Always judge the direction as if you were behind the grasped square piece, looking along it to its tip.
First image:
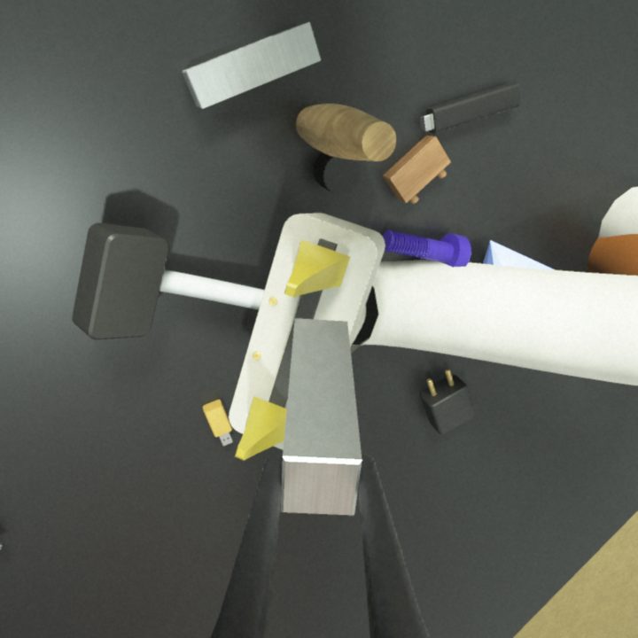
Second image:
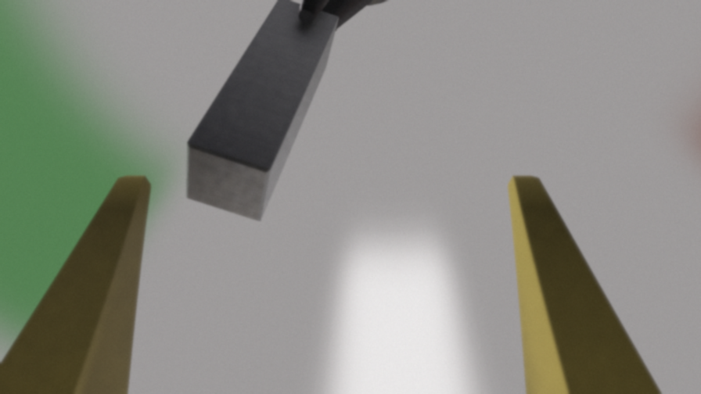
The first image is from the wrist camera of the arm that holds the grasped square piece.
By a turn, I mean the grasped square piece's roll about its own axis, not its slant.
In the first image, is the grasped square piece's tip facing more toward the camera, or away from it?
Away

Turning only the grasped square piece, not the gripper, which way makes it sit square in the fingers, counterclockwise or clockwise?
Counterclockwise

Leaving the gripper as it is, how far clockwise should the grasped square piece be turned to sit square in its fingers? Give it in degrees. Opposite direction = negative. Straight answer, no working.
-4
